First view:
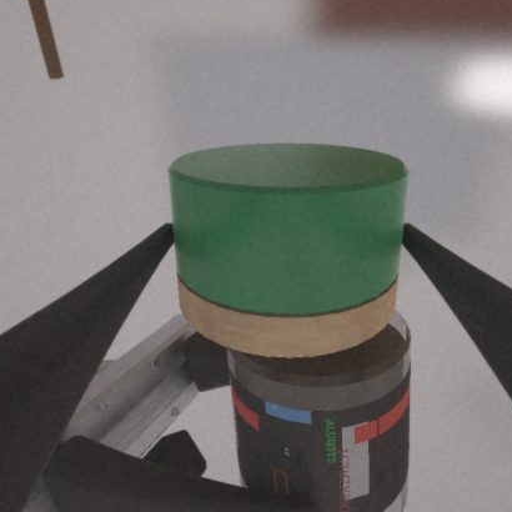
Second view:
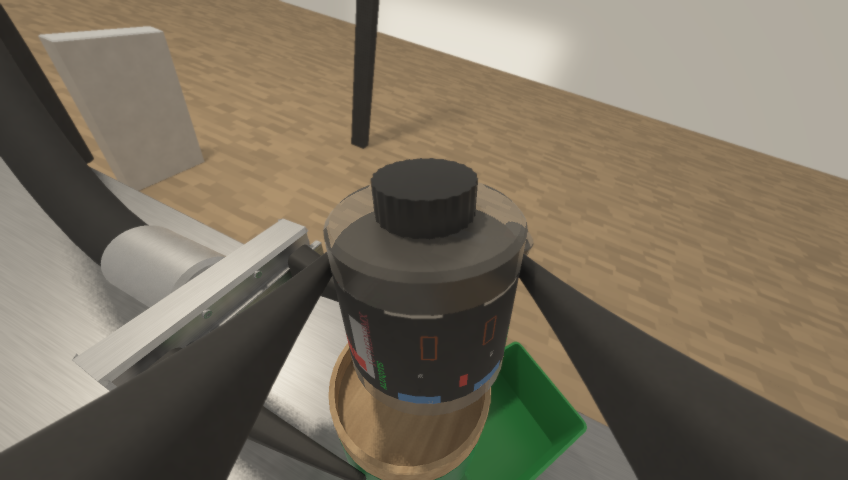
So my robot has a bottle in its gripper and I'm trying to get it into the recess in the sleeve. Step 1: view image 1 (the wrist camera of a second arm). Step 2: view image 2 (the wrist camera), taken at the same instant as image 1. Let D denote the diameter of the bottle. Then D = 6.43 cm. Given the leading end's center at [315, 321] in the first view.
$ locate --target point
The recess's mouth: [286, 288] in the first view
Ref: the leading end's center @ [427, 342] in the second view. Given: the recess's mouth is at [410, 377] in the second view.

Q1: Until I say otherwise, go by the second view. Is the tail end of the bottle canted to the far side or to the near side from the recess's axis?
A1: far side

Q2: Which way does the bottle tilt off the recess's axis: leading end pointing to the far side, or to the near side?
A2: near side

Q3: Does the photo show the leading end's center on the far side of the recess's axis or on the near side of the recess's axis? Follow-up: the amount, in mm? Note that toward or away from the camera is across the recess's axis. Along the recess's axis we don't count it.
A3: far side, 8.3 mm

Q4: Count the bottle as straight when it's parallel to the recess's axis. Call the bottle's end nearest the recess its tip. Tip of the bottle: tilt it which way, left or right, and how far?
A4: 2° to the left

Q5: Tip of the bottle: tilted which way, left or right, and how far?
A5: 2° to the right

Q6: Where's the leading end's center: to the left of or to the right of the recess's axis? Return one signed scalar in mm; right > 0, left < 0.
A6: +7.1

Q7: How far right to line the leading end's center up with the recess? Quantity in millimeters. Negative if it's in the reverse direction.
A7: -7.1
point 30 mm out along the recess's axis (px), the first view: [285, 362]
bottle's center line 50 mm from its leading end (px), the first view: [320, 439]
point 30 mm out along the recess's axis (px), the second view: [410, 338]
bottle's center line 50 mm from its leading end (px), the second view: [425, 249]
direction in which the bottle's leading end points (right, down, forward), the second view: [0.02, 0.84, 0.55]
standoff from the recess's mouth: 14.6 mm
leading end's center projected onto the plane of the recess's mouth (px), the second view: [426, 360]
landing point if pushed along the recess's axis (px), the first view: [317, 284]

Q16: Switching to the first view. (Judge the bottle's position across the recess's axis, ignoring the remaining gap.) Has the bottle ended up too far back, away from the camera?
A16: Yes

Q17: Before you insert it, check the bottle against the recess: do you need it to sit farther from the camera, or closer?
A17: Closer
